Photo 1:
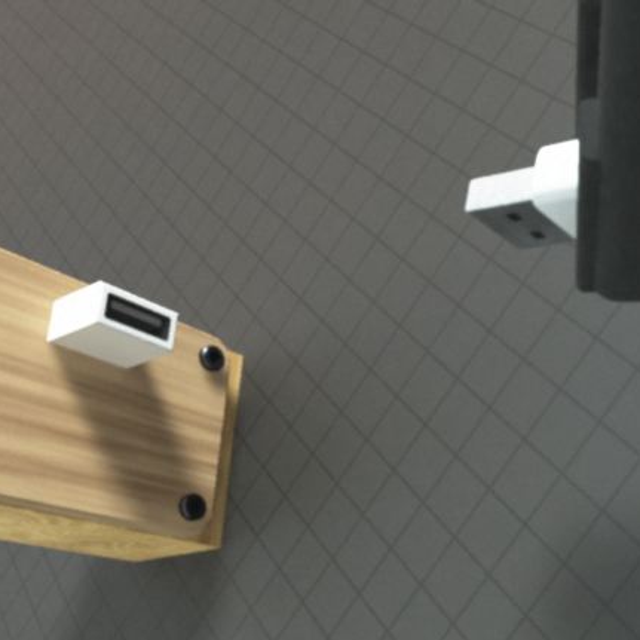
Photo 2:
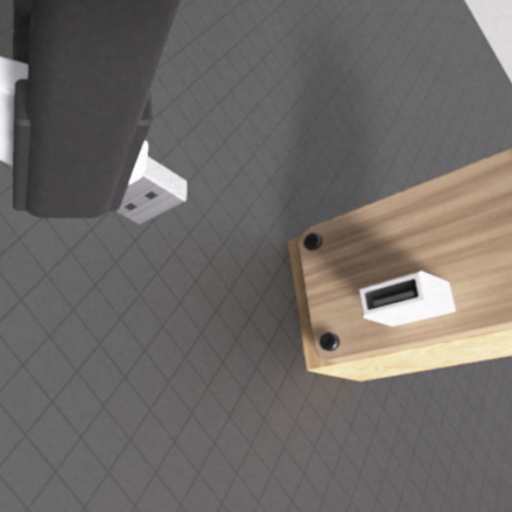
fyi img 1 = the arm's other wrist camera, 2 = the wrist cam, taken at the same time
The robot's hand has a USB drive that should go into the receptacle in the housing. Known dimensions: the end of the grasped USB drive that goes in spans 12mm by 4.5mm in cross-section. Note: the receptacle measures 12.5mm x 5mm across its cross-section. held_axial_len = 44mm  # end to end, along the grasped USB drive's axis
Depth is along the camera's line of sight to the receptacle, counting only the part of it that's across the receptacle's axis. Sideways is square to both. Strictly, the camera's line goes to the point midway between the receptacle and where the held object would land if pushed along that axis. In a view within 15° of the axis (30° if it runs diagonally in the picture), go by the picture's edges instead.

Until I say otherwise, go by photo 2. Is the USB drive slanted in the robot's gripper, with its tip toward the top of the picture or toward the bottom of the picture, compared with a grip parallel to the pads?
down

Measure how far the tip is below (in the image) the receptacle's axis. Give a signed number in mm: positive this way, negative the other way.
-2.0

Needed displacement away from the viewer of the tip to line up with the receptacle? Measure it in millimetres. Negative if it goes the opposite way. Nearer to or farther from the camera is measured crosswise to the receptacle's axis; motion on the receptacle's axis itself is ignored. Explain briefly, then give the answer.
Photo 2: tip at [162, 203], receptacle at [390, 294]
Photo 1: tip at [495, 216], receptacle at [138, 317]
Let g be the gap along the axis, d the offset away from photo 2's camera, and s the offset downward in photo 2
s ≈ -2.0 mm
In photo 2 it looks 41.3 mm out along the axis: 0.48 g + 0.88 d + 0.01 s = 41.3
In photo 1 it looks 4.8 mm across the axis (down is positive): 0.98 d - 0.21 s = 4.8
Solving: g = 77.9 mm, d = 4.5 mm
Answer: -4.5

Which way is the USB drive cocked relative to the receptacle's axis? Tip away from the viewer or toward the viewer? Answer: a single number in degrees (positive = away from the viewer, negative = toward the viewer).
-6
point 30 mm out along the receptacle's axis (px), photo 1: [249, 273]
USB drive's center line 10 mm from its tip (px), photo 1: [555, 205]
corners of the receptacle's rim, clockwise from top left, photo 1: [107, 291], [171, 317], [168, 342], [103, 317]
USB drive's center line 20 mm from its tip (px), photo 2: [83, 156]
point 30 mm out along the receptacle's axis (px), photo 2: [321, 270]
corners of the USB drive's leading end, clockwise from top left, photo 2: [141, 206], [187, 181], [186, 201], [139, 225]
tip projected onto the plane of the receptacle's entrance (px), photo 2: [378, 281]
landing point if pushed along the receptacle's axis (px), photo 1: [147, 344]

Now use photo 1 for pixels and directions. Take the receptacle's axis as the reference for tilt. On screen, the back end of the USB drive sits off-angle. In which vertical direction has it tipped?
Down
